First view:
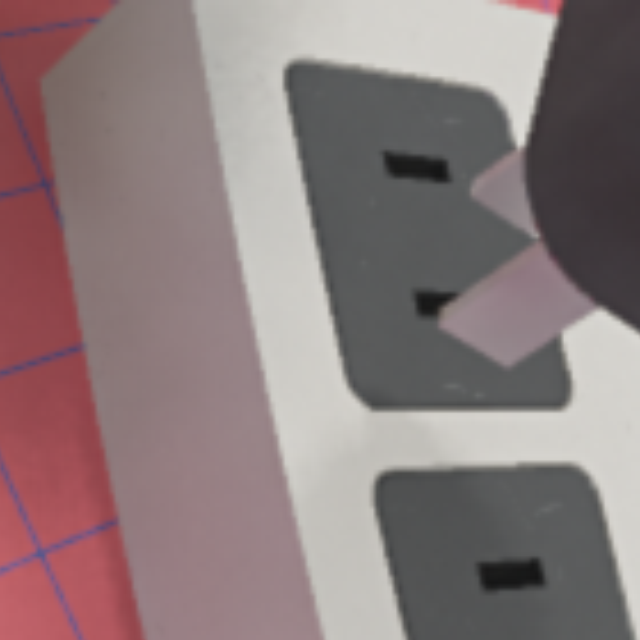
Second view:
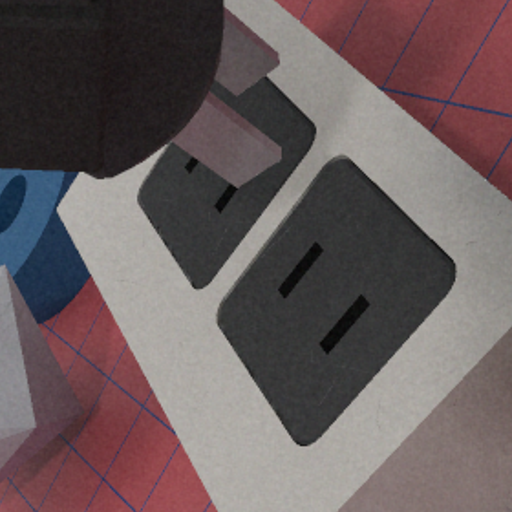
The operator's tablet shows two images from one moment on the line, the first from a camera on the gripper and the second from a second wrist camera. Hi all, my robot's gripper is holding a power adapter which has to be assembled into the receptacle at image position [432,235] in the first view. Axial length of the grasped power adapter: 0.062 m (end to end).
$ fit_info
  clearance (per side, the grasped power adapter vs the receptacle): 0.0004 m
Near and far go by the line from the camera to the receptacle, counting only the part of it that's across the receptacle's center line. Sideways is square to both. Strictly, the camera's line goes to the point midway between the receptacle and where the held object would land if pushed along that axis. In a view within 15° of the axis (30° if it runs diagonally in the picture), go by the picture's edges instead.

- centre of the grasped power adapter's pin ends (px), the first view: (486, 274)
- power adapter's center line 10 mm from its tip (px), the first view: (580, 209)
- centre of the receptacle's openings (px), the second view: (321, 296)
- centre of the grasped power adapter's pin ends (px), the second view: (260, 122)
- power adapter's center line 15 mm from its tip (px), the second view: (166, 48)
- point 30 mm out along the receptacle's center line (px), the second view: (127, 174)
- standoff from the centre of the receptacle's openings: 14.2 mm
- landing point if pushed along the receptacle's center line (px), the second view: (342, 183)
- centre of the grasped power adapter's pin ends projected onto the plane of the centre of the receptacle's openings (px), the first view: (362, 349)
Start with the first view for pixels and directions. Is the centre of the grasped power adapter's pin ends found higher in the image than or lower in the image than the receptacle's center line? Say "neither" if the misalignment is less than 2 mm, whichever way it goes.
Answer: lower
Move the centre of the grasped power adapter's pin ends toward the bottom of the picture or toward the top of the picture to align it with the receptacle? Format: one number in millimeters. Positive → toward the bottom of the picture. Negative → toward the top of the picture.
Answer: -4.8
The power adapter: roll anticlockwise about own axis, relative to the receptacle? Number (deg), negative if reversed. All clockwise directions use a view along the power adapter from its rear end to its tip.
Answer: -31
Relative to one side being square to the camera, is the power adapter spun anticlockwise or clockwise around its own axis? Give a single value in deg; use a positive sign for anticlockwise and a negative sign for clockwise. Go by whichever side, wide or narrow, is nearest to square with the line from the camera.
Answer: 31
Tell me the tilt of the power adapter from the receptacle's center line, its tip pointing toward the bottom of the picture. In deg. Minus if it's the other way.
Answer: 4
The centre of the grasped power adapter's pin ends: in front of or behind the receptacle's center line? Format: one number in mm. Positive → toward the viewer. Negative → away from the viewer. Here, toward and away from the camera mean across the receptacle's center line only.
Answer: 13.8
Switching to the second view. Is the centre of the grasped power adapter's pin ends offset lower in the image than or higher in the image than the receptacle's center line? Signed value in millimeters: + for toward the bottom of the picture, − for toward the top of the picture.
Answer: -11.6
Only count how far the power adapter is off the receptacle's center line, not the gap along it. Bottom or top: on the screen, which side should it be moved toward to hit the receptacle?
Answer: bottom
